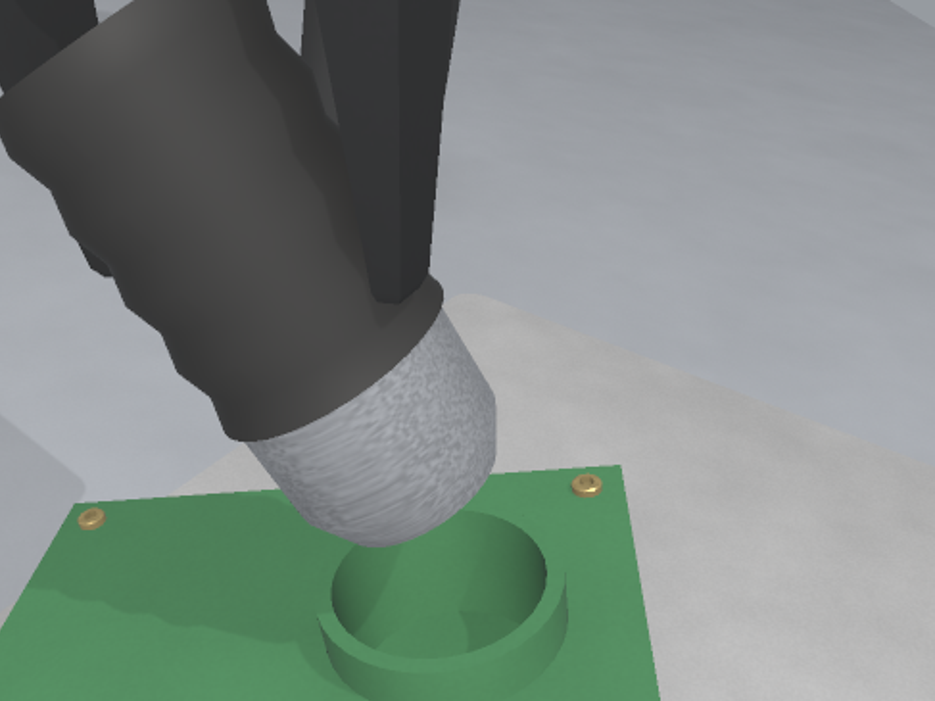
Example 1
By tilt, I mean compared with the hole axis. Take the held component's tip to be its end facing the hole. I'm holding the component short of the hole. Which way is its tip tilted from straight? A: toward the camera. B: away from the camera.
A
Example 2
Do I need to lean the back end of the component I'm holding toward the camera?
Yes.
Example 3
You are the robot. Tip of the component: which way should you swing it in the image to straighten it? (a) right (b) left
b
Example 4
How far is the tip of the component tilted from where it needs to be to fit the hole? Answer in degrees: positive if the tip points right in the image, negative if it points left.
+21°
